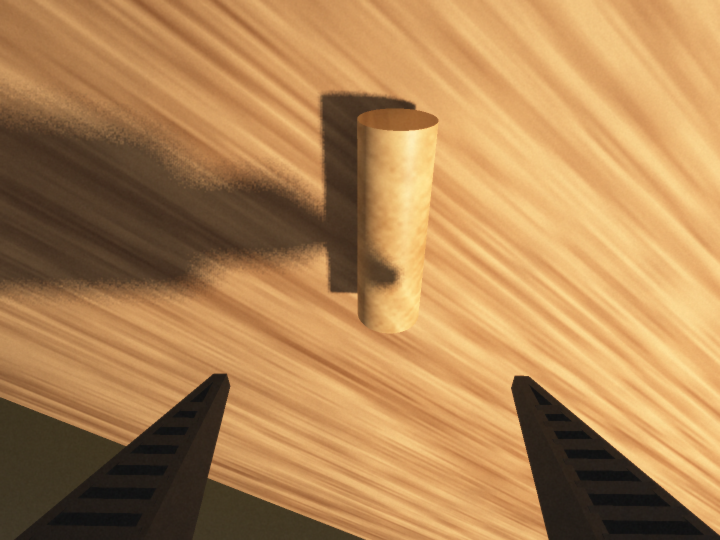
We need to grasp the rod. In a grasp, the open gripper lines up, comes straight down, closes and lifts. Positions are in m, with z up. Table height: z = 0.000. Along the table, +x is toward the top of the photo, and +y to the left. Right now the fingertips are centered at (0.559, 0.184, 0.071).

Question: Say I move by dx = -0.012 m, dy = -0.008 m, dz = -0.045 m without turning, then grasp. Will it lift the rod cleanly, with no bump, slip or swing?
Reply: No.

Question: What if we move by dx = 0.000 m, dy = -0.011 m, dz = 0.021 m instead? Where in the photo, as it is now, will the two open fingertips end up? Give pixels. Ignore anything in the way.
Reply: (249, 448) and (582, 452)

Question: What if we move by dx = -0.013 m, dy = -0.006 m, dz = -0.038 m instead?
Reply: (276, 323) and (492, 324)

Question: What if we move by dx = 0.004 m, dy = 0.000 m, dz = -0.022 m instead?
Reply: (245, 318) and (495, 319)
